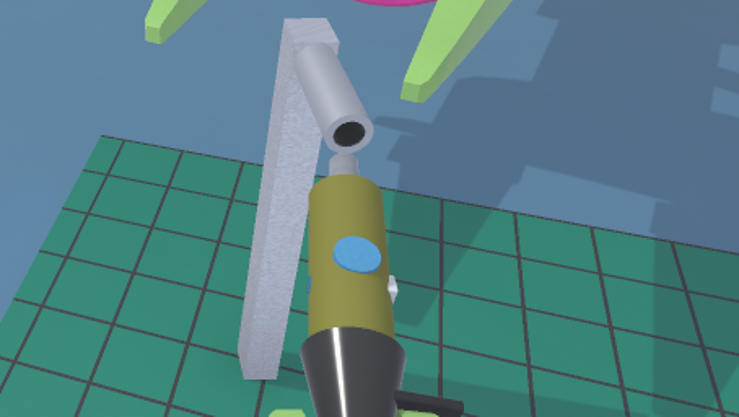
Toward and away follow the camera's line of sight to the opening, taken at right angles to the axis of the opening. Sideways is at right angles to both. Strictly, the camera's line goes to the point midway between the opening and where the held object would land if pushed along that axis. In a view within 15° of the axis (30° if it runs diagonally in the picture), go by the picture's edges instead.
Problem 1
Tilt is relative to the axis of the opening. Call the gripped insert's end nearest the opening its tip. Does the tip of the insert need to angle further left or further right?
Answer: Further left

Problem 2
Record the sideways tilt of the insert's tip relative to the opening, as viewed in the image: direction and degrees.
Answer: Right, 14°

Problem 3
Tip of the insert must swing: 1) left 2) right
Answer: 1

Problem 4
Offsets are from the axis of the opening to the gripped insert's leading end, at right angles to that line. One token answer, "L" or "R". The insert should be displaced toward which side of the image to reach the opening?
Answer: R

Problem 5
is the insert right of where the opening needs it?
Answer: no
